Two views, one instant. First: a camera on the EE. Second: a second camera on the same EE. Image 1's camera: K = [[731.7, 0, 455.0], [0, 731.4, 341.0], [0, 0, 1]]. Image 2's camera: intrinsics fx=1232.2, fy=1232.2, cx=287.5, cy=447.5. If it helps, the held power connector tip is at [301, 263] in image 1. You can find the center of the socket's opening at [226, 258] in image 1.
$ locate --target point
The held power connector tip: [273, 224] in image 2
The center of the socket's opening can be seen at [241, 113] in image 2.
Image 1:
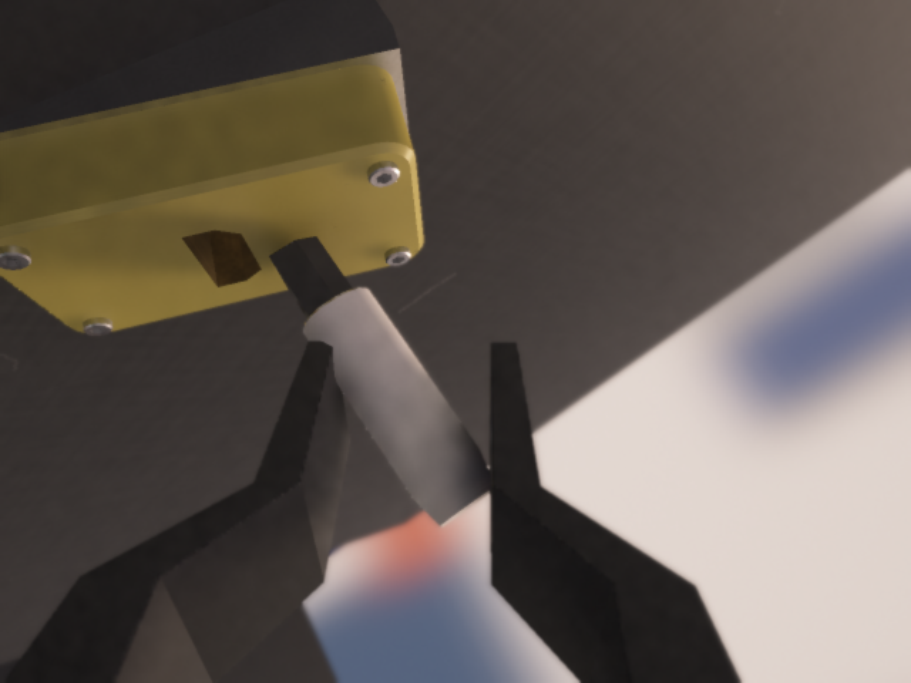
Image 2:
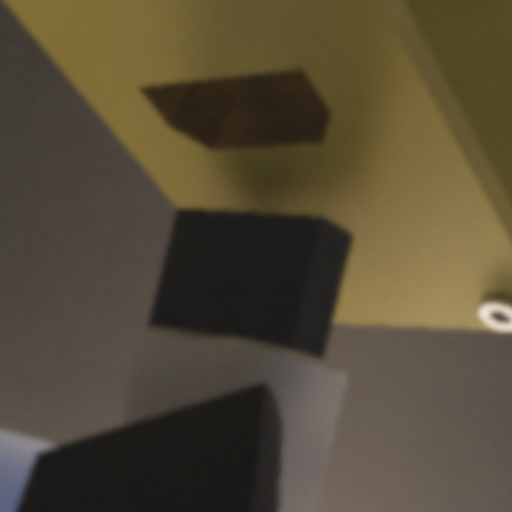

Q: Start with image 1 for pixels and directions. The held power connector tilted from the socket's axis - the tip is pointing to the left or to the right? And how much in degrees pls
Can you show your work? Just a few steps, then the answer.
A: Tip at [301, 263]
30 mm back along its center line: [397, 404]
If it were straight, that would be at [335, 427]
The difference has a component of 65.9 px to the right
At about 6.26 px/mm, that's 65.9 / 6.26 = 10.5 mm
Its back end leans asin(10.5 / 30) = 20° that way, so its tip points to the left
So: left, 20 degrees
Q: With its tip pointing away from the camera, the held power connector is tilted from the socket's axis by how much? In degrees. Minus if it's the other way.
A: -1
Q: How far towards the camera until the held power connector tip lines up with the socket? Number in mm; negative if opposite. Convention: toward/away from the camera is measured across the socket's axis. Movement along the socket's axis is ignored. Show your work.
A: Image 1: tip at [301, 263], socket at [226, 258]
Image 2: tip at [273, 224], socket at [241, 113]
Let g be the gap along the axis, d the offset away from image 1's camera, and s the offset to the right in image 1
s ≈ 12.1 mm
In image 1 it looks 2.4 mm out along the axis: 0.87 g + 0.5 d - 0.03 s = 2.4
In image 2 it looks 7.4 mm across the axis (right is positive): -0.77 d + 0.63 s = 7.4
Solving: g = 3.0 mm, d = 0.3 mm
So: 0.3
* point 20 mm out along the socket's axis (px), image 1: [244, 366]
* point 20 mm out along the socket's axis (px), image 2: [151, 297]
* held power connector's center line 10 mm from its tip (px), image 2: [248, 325]
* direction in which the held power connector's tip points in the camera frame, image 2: [0.24, -0.97, 0.04]
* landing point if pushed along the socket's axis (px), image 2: [285, 200]
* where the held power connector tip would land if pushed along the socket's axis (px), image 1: [298, 248]
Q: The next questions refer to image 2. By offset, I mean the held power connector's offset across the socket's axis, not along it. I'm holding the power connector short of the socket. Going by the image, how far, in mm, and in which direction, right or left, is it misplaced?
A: 7.1 mm, right
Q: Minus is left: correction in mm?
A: -7.1 mm
